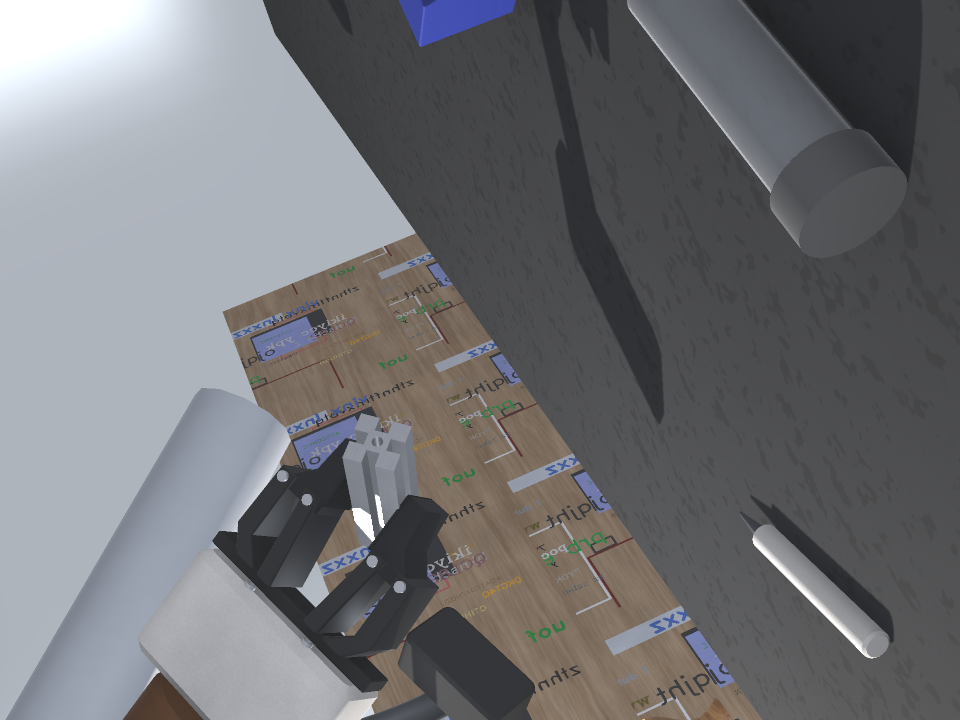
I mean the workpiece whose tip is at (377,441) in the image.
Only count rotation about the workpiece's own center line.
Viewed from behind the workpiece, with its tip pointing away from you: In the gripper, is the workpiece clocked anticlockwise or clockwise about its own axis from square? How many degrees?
Clockwise, 28°
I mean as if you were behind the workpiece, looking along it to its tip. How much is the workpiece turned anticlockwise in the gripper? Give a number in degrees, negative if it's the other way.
-28
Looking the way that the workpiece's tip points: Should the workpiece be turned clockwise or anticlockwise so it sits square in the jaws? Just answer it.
Anticlockwise
